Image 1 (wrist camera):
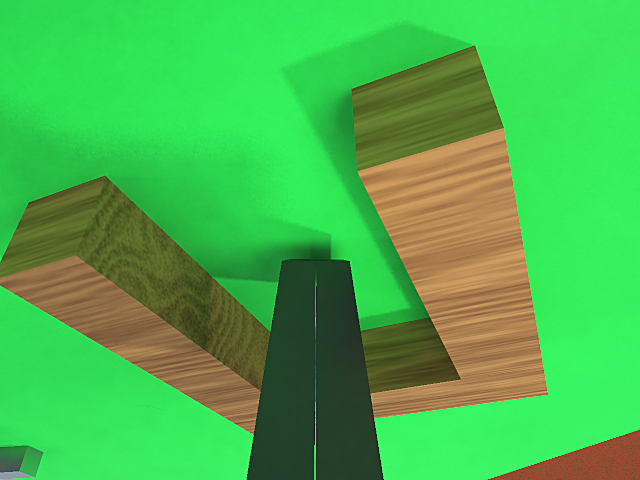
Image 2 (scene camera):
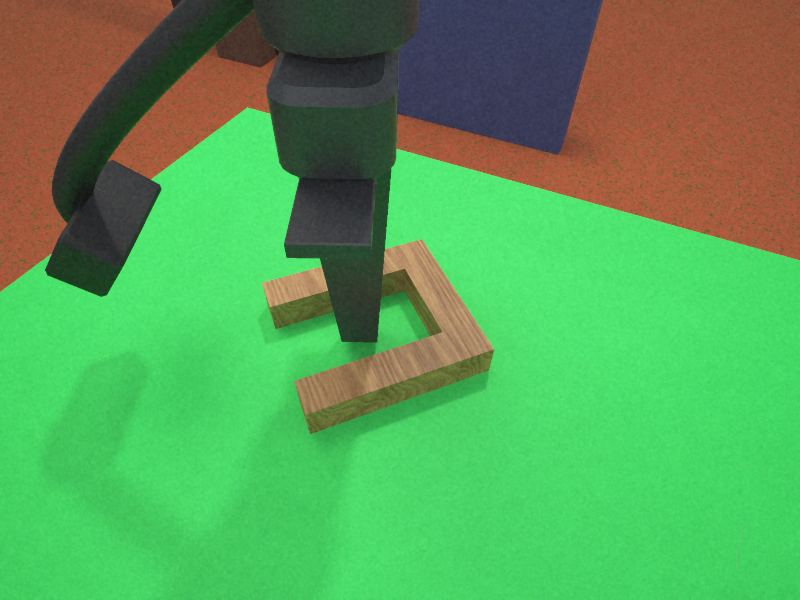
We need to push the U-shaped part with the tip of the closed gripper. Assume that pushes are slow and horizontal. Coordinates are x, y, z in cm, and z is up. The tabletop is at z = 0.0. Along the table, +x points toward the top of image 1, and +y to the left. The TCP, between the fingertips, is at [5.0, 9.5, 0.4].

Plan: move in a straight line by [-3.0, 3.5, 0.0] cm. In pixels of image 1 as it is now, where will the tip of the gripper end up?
[185, 342]

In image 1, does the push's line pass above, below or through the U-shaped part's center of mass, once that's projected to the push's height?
Above it

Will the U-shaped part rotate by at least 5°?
Yes

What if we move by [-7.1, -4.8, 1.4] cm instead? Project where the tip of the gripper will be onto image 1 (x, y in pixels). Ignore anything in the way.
[470, 442]

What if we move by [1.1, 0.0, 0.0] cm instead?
[315, 249]
